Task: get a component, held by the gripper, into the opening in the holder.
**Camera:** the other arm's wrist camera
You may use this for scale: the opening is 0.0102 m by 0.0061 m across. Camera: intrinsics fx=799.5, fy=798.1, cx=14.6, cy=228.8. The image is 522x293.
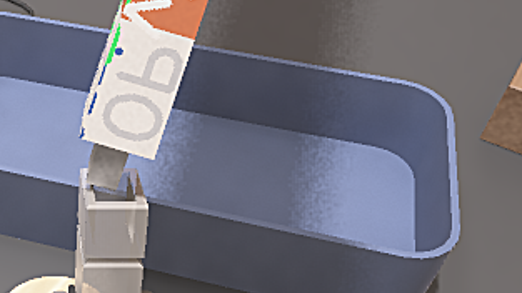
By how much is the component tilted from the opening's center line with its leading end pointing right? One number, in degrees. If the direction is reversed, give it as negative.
-14

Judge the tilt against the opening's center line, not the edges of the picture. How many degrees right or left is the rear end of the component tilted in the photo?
14° right.

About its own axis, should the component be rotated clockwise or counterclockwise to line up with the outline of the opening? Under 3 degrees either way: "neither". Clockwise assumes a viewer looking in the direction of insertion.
counterclockwise

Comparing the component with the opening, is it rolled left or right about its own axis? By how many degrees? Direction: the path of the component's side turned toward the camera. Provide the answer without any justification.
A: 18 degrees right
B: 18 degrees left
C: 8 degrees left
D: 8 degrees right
C

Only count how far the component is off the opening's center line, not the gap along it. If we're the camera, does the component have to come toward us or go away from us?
toward us

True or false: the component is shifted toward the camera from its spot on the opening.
False

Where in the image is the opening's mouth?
(112, 185)

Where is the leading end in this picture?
(101, 176)

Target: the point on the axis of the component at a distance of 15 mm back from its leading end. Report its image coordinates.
(131, 88)

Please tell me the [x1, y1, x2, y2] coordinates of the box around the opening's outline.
[90, 171, 136, 201]

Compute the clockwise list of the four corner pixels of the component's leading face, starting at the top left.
(89, 161), (116, 169), (114, 191), (86, 182)

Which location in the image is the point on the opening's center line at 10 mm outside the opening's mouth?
(117, 126)

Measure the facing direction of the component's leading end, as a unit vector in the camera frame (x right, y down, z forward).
[-0.25, 0.84, 0.47]

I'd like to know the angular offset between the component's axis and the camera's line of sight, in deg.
67

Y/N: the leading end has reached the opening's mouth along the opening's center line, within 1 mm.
yes

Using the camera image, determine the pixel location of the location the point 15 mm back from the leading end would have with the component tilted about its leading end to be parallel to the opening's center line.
(107, 85)

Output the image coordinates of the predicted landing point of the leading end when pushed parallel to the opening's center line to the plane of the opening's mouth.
(101, 181)
